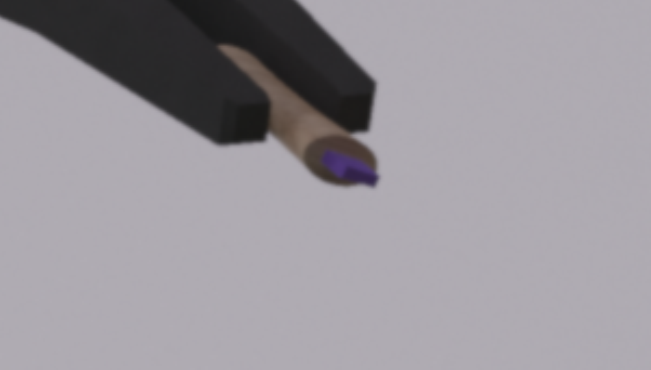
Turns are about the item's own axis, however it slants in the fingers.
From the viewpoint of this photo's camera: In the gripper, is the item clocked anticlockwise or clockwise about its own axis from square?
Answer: clockwise
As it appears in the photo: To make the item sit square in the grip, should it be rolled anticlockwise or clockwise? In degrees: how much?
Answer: 21° anticlockwise
